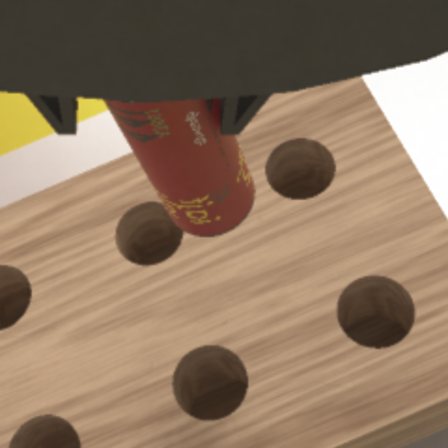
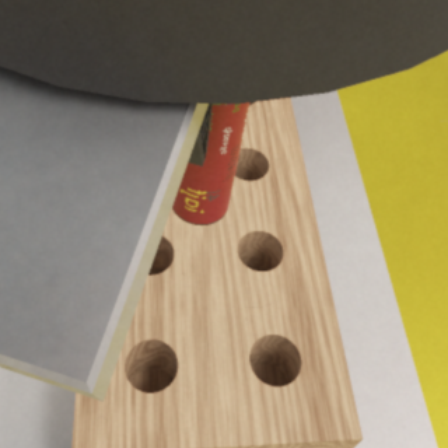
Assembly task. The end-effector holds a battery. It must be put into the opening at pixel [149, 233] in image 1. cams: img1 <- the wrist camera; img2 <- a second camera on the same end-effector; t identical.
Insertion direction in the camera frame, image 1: [0.20, 0.48, 0.85]

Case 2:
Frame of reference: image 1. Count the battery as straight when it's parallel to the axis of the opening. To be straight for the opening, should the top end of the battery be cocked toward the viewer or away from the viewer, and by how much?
Toward the viewer, 2°

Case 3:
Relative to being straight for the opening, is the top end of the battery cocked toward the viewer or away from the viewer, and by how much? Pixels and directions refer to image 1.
Away from the viewer, 2°
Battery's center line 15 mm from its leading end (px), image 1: (188, 150)

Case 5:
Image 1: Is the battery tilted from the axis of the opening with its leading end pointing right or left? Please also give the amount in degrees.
3° right

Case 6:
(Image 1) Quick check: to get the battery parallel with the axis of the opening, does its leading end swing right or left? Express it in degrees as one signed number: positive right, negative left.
-3

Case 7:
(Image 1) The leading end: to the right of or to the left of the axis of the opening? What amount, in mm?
12.9 mm right

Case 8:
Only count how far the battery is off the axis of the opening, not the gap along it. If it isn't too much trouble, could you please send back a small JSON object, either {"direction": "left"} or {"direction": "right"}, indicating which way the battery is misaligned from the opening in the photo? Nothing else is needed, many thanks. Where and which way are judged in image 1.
{"direction": "right"}
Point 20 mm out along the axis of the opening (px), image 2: (268, 216)
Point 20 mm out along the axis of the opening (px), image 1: (128, 190)
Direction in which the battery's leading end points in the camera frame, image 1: [0.27, 0.49, 0.83]
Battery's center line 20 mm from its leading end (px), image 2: (207, 146)
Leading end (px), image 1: (211, 197)
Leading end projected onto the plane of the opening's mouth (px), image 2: (191, 290)
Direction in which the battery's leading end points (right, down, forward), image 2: [-0.10, 0.69, 0.71]
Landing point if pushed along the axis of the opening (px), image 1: (246, 301)
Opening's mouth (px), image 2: (260, 250)

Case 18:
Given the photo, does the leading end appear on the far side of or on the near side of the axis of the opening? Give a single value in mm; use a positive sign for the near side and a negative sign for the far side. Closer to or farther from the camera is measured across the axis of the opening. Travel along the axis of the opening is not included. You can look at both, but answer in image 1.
22.5

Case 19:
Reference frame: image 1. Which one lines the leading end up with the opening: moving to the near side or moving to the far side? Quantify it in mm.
22.5 mm to the far side
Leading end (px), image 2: (199, 202)

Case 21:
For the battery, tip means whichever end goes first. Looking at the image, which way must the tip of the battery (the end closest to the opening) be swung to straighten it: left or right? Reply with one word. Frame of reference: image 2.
right

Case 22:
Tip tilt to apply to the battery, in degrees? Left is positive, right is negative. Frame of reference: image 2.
-2°
